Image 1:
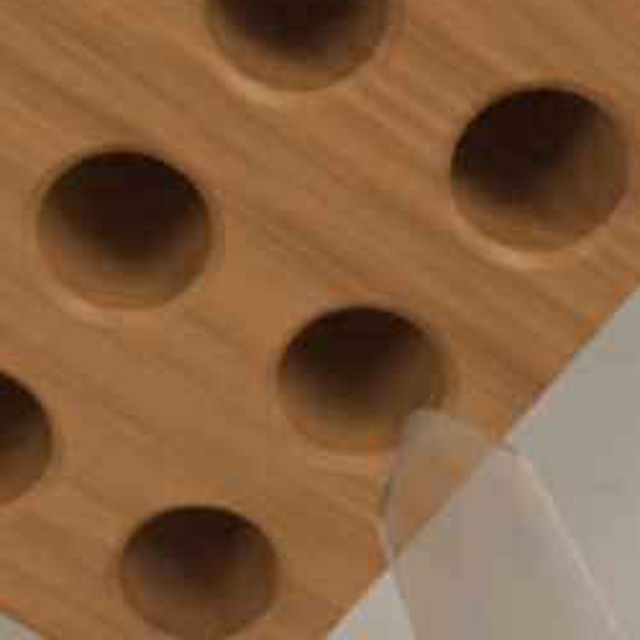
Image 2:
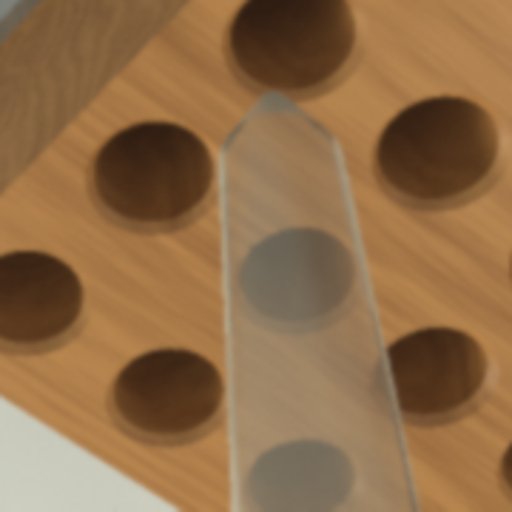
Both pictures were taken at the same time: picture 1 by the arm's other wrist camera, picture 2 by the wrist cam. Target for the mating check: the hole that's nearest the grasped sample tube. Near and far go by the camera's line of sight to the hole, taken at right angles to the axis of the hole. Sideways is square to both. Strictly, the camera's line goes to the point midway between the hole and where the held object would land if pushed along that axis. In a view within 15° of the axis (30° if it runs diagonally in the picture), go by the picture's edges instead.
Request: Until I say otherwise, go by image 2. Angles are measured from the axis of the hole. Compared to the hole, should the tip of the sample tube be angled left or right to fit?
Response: Left.

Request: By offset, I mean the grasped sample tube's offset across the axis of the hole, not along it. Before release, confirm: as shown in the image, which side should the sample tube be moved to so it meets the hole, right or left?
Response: Right
